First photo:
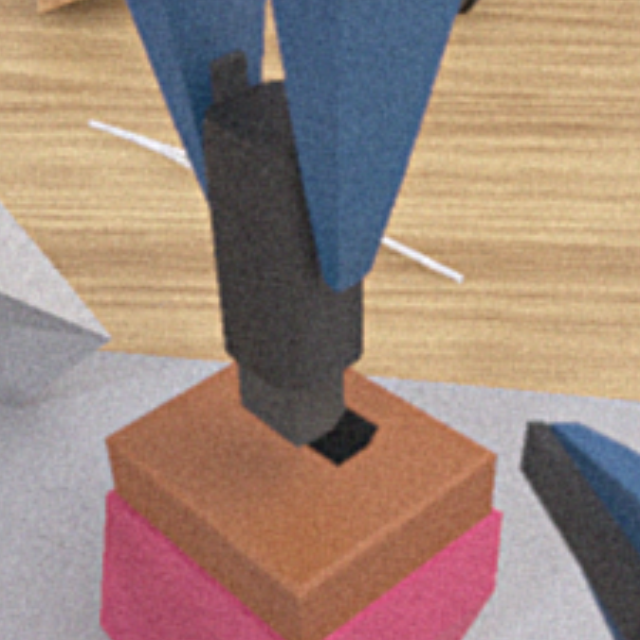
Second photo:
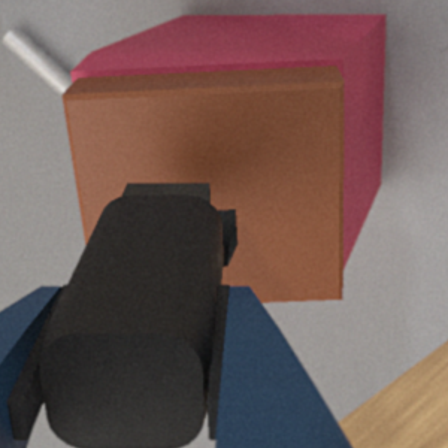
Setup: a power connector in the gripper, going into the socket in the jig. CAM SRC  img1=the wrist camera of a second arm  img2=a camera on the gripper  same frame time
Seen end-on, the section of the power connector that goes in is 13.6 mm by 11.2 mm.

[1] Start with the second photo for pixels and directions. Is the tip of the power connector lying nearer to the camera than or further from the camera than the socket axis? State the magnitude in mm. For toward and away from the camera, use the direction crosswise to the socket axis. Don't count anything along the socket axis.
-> Nearer, 9.3 mm
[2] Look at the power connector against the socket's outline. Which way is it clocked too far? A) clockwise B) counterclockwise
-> A
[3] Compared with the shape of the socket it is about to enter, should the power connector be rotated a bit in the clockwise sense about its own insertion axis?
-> No
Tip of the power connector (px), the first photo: [296, 411]
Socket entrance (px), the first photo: [332, 429]
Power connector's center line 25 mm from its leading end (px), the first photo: [288, 278]
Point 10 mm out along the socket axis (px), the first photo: [331, 383]
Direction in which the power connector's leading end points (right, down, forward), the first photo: [0.13, 0.77, 0.62]
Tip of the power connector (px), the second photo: [170, 214]
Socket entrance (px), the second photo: [200, 239]
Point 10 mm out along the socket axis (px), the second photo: [196, 263]
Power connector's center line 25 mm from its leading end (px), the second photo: [152, 283]
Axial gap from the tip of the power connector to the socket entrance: 12.6 mm
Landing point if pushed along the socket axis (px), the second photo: [177, 187]
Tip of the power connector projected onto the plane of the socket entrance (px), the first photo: [300, 470]
